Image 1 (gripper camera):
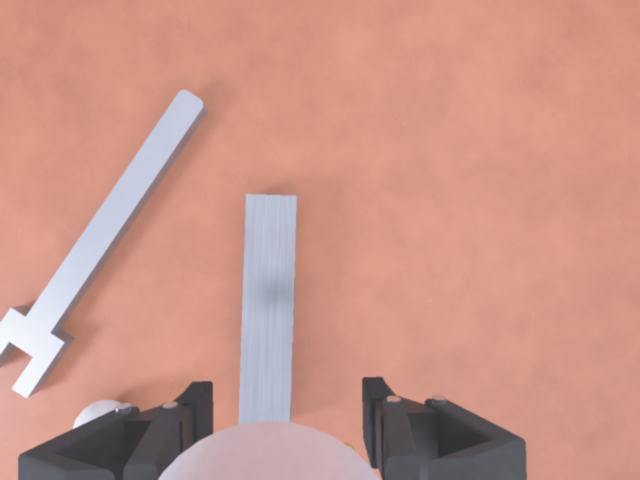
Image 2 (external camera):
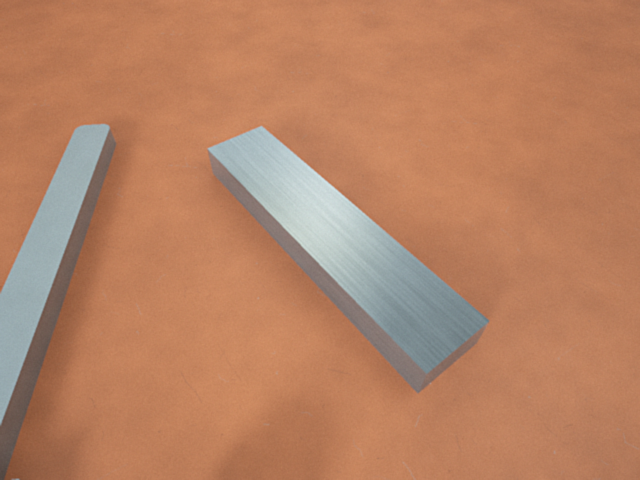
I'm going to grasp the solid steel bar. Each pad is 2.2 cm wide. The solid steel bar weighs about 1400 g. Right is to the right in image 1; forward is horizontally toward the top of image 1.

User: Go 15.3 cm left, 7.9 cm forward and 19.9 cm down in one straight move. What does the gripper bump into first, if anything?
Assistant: The wrench
